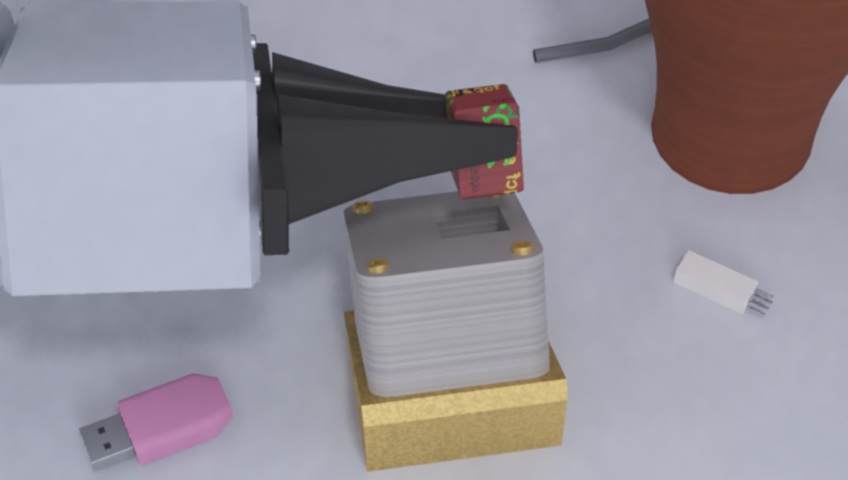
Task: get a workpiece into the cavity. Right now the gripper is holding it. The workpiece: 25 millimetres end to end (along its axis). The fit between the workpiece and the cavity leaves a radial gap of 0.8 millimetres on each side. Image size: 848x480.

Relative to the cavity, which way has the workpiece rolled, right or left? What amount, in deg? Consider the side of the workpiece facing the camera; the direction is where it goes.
0 deg

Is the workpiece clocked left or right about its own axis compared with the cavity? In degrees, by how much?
0 deg

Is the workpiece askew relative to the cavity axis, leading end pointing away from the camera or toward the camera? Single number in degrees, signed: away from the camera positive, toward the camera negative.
3

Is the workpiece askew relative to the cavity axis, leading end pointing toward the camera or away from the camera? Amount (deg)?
away, 3 deg

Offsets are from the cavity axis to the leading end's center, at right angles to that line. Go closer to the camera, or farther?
Farther.

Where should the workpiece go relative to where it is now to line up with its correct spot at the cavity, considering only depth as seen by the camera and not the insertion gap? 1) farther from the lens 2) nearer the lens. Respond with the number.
1

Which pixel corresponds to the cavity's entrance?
(470, 221)

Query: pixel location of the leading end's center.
(487, 184)

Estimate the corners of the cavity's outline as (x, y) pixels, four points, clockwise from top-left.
(432, 213), (498, 205), (510, 230), (441, 238)

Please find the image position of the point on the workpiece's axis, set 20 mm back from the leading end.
(482, 114)

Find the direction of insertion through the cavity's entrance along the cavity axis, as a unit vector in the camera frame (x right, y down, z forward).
[0.08, 0.92, 0.39]

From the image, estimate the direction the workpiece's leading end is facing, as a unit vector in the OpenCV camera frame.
[0.08, 0.90, 0.43]

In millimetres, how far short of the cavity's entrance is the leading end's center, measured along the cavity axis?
11.0 mm

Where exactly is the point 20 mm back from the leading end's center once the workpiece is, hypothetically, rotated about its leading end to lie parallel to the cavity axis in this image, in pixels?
(482, 113)

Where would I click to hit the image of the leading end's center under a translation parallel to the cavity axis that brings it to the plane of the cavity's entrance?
(489, 222)
